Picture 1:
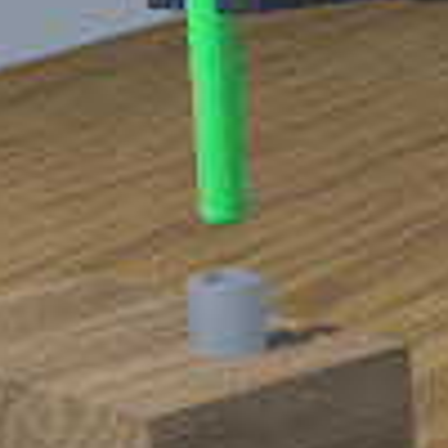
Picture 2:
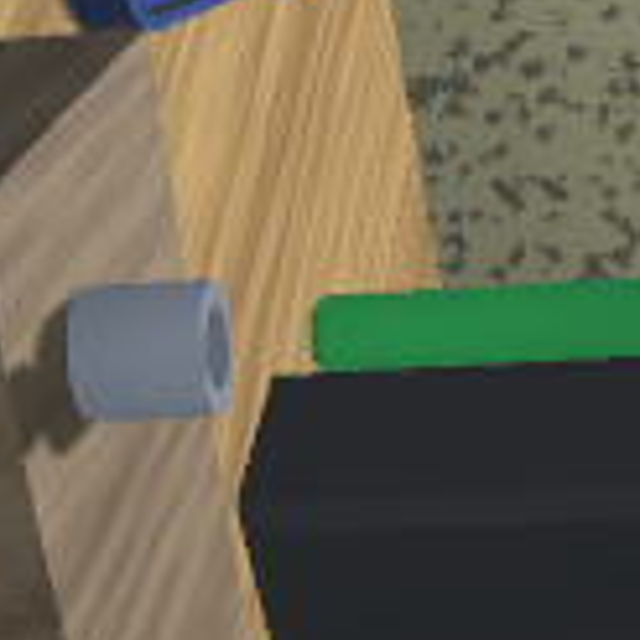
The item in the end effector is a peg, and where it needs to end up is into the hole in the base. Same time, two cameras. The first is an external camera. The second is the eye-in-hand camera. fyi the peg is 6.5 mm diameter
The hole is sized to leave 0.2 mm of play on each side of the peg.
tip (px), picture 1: (223, 223)
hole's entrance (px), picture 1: (223, 277)
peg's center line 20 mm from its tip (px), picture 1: (214, 86)
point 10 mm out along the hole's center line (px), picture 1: (219, 210)
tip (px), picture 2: (314, 336)
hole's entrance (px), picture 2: (217, 347)
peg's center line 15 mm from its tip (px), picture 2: (502, 326)
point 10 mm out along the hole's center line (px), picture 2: (339, 341)
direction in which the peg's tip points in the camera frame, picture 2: [-1.00, 0.06, 0.00]
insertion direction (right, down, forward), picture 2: [-1.00, 0.06, 0.00]
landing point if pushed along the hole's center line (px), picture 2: (216, 341)
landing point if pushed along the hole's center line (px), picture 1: (227, 278)
